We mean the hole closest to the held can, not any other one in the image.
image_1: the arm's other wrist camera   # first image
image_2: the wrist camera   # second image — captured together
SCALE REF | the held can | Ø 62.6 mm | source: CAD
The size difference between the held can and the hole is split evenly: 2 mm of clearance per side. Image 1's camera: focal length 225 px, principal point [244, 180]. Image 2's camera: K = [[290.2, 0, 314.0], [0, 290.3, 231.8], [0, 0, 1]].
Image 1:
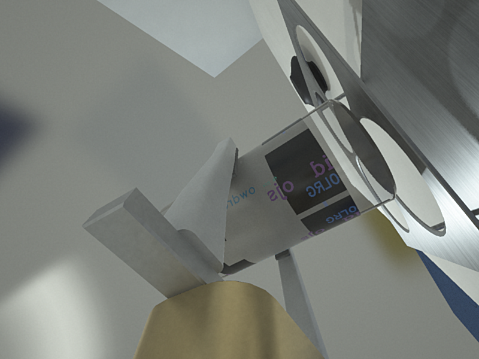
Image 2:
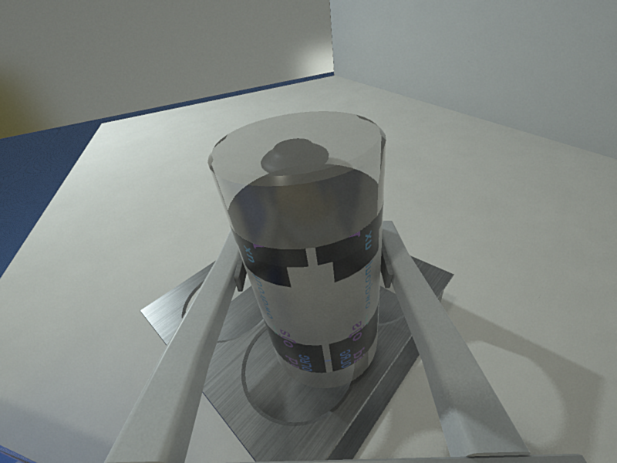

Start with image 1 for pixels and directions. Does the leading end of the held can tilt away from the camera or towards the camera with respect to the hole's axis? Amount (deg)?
0.0°

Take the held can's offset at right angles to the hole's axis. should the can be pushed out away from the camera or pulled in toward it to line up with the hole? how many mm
pushed out away from the camera, 2 mm

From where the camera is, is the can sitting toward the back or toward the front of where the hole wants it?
front
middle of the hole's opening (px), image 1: [392, 173]
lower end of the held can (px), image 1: [361, 147]
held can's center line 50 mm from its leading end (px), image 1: [282, 191]
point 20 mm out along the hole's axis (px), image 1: [356, 191]
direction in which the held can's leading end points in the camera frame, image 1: [0.81, -0.50, -0.30]
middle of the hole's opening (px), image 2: [299, 359]
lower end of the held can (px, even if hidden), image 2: [325, 337]
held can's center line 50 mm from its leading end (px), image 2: [317, 282]
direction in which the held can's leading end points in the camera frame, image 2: [0.11, 0.78, 0.61]
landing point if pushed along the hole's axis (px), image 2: [326, 342]
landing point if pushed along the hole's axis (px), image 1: [372, 141]
